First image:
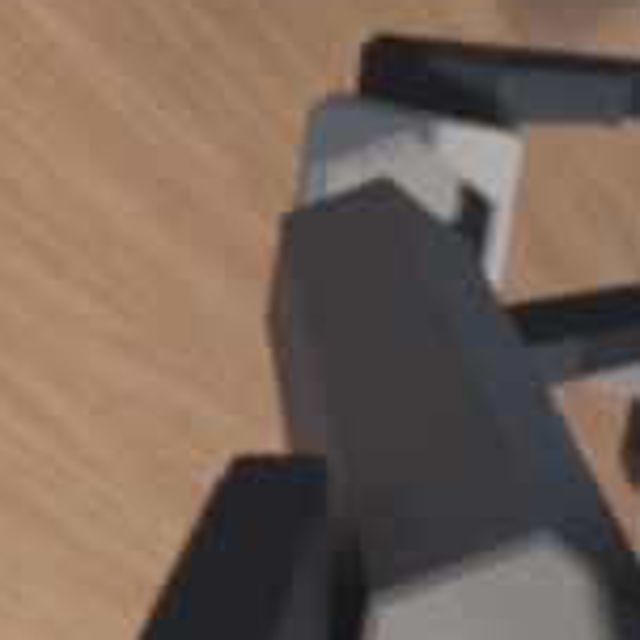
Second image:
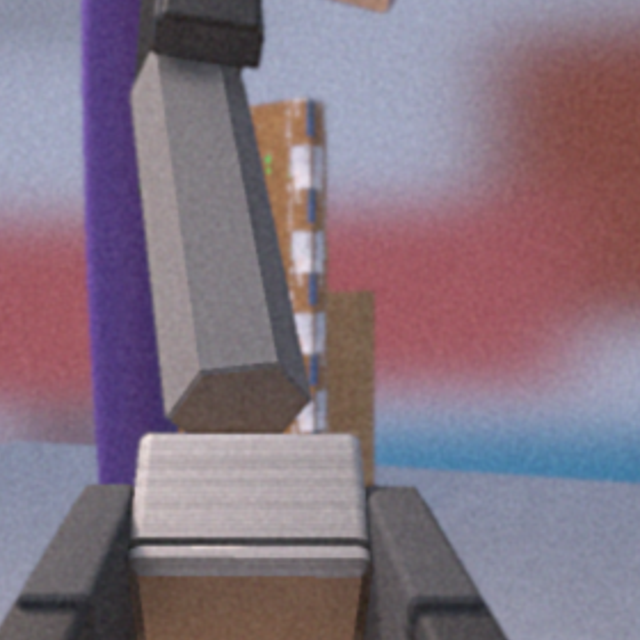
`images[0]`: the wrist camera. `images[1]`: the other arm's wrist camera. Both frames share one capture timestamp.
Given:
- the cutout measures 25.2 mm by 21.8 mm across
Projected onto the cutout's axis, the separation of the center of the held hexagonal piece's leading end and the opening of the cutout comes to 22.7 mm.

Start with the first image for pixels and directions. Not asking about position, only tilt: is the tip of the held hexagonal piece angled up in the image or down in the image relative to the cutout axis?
Up
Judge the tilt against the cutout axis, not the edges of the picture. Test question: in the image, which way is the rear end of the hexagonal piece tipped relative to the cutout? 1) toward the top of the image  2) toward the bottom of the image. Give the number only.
2
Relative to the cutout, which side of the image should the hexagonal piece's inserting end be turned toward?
Right
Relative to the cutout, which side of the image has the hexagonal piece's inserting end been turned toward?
Left
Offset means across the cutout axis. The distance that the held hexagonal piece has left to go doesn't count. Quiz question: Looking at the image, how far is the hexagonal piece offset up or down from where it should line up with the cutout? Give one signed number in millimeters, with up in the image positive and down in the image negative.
-1.3 mm
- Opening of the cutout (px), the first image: [397, 239]
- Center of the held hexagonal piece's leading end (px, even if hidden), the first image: [365, 278]
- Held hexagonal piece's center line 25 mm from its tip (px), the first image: [393, 358]
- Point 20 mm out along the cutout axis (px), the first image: [389, 264]
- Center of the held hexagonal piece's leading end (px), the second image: [240, 411]
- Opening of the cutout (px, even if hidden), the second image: [249, 500]
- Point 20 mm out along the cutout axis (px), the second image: [250, 411]
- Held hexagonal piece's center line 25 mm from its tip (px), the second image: [222, 301]
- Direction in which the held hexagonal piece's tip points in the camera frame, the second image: [0.12, 0.85, -0.52]
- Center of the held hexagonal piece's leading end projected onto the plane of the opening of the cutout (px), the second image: [238, 511]
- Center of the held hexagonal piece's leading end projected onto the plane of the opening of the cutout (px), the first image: [377, 249]
